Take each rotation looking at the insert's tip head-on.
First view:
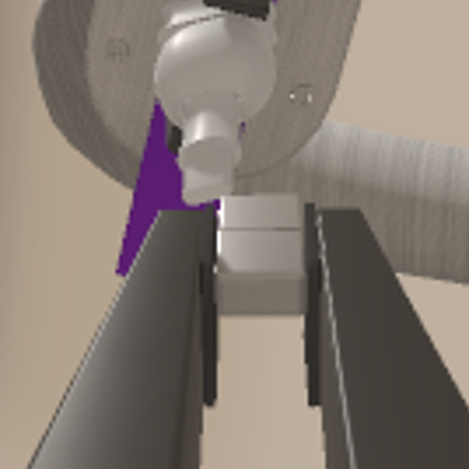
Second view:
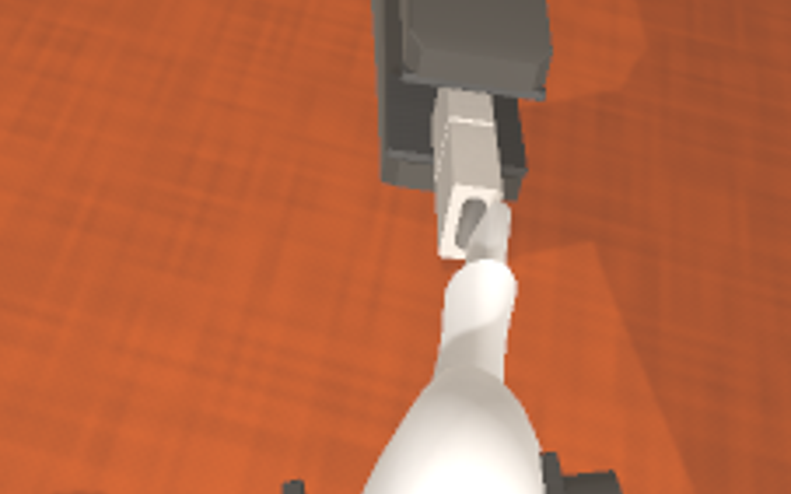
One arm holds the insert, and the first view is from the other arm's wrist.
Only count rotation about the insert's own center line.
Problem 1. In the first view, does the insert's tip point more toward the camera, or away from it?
Toward
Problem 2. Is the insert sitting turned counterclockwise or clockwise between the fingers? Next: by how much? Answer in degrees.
30 degrees counterclockwise
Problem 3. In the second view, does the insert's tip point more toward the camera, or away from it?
Away
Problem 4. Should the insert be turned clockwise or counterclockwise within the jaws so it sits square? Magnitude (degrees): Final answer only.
30 degrees clockwise
